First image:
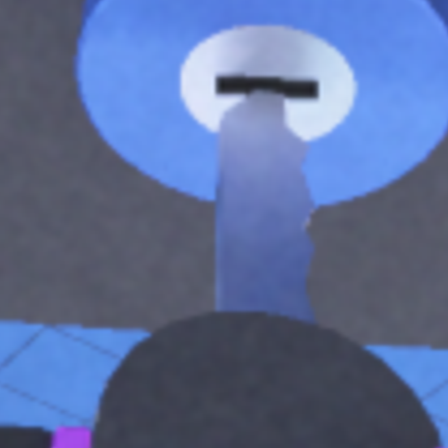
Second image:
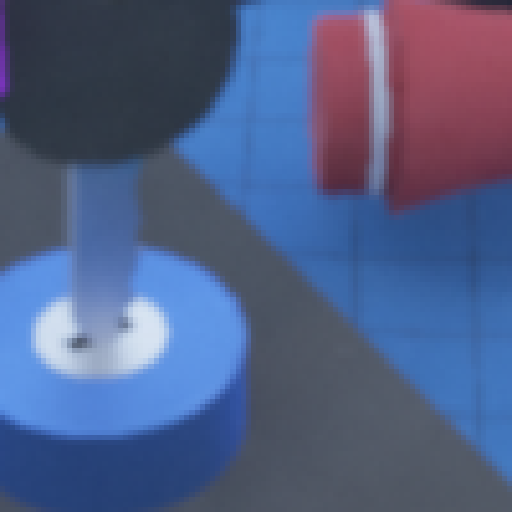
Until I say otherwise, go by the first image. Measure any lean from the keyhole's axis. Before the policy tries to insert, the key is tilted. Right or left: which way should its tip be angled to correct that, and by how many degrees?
Right, 3.2 degrees
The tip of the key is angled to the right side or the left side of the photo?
It is angled to the left side.
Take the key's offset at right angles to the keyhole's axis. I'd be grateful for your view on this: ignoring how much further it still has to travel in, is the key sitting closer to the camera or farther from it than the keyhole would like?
farther
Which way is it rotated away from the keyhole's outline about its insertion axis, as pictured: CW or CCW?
CW
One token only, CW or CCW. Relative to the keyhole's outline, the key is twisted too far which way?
CW
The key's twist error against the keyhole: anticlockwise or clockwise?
The twist error is clockwise.
